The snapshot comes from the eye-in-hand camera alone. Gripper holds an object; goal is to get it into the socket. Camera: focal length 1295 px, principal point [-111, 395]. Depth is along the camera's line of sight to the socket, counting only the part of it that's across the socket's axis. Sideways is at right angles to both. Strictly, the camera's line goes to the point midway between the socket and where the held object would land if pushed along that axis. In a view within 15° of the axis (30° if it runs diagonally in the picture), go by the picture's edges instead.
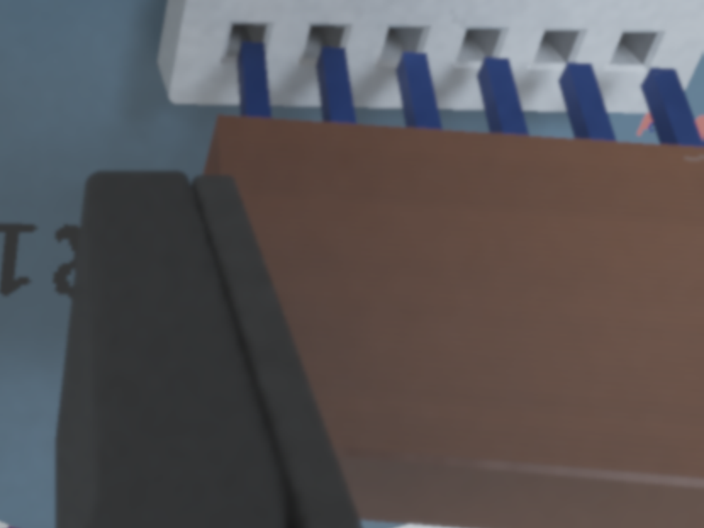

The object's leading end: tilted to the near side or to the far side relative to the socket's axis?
Near side
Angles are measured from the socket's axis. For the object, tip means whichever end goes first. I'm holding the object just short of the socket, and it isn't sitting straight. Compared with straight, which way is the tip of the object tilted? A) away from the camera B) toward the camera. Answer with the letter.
B
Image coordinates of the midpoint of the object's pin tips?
[451, 64]
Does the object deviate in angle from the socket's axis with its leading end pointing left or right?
Right
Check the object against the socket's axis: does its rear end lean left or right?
Left
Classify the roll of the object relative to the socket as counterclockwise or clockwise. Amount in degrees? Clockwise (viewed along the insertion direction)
1 degree counterclockwise
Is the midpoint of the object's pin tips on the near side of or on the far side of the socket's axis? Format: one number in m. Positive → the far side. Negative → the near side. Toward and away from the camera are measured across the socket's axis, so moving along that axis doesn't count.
0.0003
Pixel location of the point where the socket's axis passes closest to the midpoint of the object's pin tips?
[450, 60]
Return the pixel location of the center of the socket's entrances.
[441, 46]
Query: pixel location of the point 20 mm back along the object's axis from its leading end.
[503, 300]
